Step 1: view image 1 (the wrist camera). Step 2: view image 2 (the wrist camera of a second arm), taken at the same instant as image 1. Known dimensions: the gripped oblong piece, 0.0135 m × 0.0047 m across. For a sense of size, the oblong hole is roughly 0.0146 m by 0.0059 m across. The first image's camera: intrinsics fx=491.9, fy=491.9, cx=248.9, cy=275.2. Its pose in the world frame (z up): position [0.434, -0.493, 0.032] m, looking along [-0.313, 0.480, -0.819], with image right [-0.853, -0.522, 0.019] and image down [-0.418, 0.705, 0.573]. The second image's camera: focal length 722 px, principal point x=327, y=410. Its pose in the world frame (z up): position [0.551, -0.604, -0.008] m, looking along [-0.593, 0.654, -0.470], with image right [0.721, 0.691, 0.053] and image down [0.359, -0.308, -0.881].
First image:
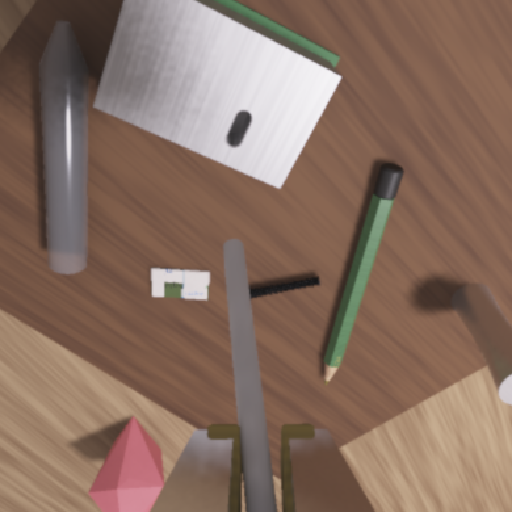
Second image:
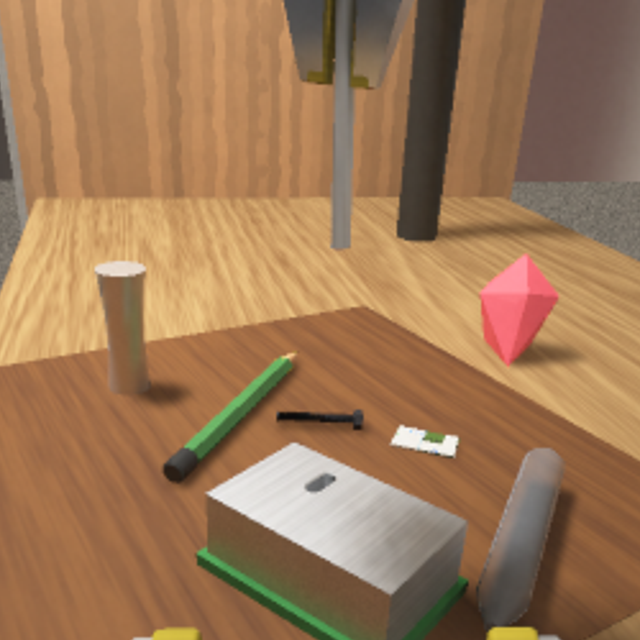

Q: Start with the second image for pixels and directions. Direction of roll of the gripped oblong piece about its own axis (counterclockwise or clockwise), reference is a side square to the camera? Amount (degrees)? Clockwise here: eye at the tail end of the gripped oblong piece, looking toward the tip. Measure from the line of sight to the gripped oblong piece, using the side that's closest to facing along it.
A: Hard to tell from this view: probably between 22 deg clockwise and 6 deg counterclockwise. I'd look again from closer, or from another side.

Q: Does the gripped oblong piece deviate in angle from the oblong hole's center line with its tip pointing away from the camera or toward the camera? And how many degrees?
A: 13 deg toward

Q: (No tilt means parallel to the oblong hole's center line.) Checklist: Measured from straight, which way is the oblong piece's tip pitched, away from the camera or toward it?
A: The tip is pitched 13° toward the camera.

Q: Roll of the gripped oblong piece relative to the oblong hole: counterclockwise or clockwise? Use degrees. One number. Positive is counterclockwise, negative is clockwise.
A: 27

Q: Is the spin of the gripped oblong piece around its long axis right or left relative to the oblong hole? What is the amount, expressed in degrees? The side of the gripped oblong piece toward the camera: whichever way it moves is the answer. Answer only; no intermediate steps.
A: 27 deg right

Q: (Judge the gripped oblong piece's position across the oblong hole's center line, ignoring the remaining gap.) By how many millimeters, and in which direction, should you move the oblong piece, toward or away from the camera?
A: 3 mm toward the camera

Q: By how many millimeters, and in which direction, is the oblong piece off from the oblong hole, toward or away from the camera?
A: 3 mm away from the camera

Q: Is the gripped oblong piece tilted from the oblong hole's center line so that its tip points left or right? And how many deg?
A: 2 deg right

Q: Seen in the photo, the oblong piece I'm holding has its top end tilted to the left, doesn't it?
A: Yes

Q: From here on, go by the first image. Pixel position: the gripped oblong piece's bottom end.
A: x=233, y=258

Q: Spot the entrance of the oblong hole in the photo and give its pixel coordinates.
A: x=238, y=129

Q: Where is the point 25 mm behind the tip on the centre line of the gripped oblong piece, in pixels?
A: x=242, y=343

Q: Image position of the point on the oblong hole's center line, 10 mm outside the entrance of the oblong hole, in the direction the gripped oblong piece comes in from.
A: x=238, y=138

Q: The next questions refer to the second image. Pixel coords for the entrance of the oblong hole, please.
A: x=321, y=482

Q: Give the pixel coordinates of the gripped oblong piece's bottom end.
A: x=340, y=248

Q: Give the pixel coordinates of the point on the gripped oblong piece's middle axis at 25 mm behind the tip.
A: x=342, y=164

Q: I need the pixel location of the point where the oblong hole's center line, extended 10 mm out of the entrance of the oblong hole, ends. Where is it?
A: x=322, y=458

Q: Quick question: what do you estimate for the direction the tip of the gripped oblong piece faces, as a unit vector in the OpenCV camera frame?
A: [-0.02, 0.96, 0.26]

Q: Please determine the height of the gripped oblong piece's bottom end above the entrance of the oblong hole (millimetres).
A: 86

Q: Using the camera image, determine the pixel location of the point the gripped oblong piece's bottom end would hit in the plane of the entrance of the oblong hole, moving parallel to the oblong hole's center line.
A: x=326, y=478

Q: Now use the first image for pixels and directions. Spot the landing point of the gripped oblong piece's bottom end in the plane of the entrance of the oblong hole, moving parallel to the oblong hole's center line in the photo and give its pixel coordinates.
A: x=235, y=137
